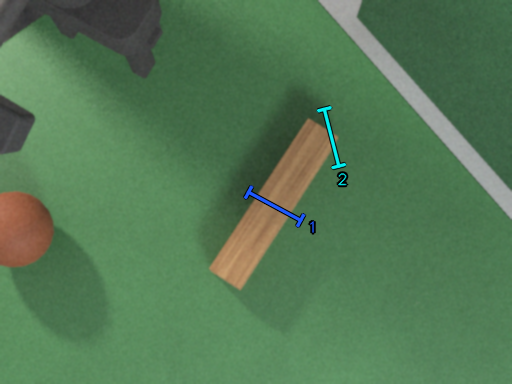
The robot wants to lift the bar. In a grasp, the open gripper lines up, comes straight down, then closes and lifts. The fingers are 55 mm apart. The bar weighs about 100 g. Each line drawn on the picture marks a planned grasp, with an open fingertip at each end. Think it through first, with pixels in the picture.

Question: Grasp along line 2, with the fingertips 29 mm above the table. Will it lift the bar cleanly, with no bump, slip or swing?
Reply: Open fingertips: (324, 109) and (338, 166)
Way in: clear.
The fingers overlap it by 2 mm from their tips.
They meet a corner or a slope.
That's too steep for friction to hold.
Answer: No
